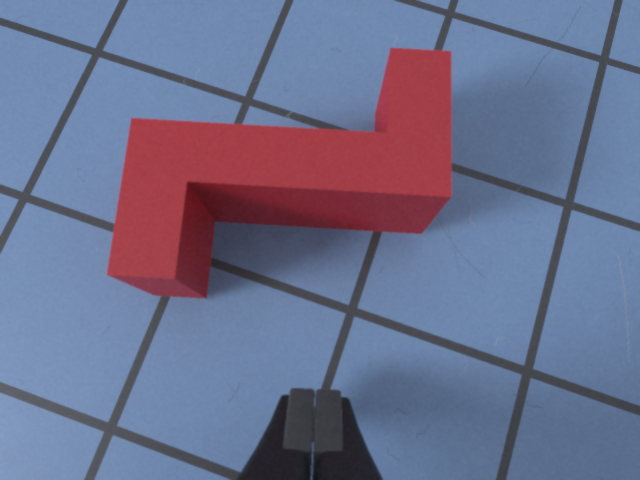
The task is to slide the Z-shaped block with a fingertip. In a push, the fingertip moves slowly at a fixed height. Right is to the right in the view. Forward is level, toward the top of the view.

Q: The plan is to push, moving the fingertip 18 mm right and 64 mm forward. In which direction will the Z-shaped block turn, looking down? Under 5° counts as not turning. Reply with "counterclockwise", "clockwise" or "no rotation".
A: counterclockwise

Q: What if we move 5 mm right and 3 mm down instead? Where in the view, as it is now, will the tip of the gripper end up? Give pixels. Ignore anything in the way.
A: [334, 410]
